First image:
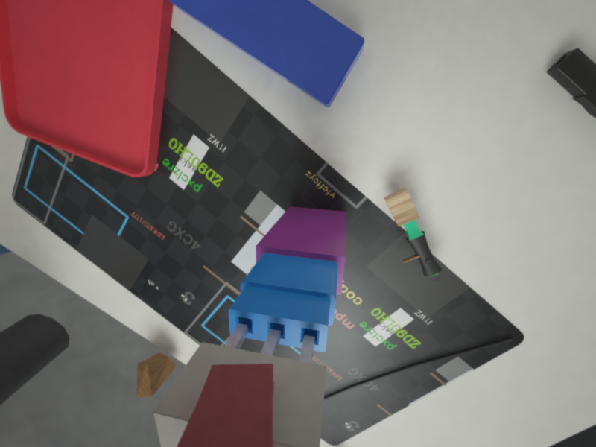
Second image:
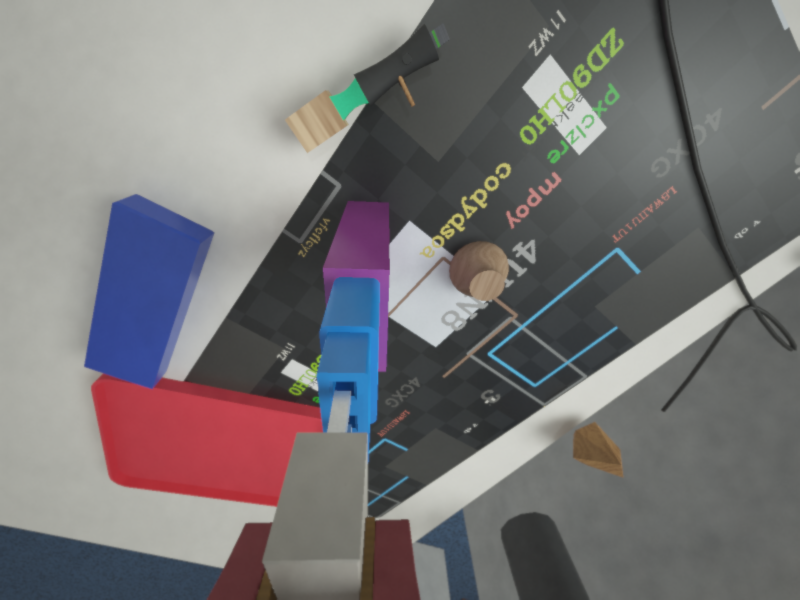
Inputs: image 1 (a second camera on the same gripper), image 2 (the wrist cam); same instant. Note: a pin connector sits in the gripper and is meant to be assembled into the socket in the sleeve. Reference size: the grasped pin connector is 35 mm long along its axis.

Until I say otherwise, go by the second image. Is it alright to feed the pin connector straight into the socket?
Yes. It's lined up and straight, so push it straight in.
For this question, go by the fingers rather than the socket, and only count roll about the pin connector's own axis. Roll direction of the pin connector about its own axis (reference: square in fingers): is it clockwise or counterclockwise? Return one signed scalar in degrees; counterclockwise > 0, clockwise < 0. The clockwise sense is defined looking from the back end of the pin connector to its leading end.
-1
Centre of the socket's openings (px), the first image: (276, 330)
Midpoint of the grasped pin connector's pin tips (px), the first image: (275, 334)
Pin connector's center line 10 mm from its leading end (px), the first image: (266, 357)
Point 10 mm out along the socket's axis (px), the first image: (268, 353)
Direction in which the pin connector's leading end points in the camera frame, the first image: [0.18, -0.32, 0.93]
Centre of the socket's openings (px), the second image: (345, 423)
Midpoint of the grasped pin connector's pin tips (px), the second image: (344, 429)
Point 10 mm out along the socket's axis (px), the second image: (340, 460)
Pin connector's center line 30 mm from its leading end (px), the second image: (325, 576)
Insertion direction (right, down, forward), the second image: [-0.03, -0.53, 0.85]
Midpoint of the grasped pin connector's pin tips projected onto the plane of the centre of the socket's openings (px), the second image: (345, 423)
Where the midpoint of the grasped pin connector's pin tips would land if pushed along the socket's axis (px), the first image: (276, 330)
